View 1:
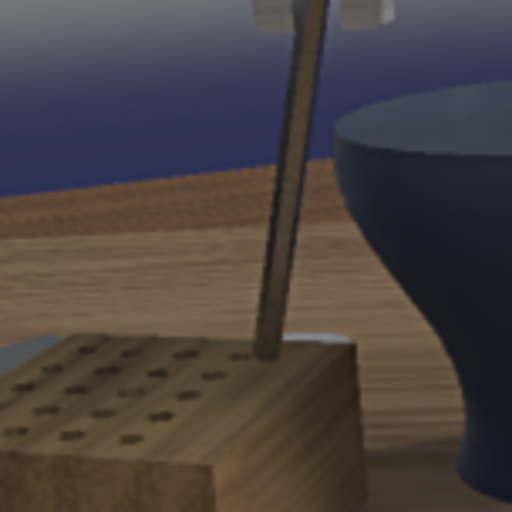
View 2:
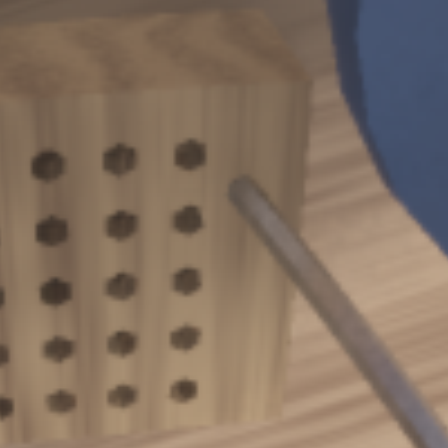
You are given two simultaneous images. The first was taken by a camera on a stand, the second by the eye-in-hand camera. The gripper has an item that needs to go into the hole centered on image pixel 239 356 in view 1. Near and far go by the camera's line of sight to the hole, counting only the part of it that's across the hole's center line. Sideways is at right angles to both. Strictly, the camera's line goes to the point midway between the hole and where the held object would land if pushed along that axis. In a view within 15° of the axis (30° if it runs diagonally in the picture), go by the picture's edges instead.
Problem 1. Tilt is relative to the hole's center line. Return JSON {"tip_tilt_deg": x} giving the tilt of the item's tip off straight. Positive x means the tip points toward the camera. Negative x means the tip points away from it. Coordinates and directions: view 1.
{"tip_tilt_deg": -16.9}
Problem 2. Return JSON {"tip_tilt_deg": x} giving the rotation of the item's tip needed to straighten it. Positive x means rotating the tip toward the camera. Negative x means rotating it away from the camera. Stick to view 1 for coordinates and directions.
{"tip_tilt_deg": 16.9}
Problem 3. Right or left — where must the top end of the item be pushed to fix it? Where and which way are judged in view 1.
It must be pushed to the left.
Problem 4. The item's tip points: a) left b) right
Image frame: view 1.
a
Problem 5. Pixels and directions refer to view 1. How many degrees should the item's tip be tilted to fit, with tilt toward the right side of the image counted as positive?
10.8°
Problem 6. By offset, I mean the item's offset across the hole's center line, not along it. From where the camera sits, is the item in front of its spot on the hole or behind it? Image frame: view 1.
in front
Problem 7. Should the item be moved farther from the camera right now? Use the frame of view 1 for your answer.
Yes
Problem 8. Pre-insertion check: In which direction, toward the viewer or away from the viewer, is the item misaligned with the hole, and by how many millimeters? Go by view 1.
Toward the viewer, 6.8 mm
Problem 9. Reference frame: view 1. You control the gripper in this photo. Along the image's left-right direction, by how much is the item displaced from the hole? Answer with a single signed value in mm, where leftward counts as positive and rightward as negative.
-4.2 mm
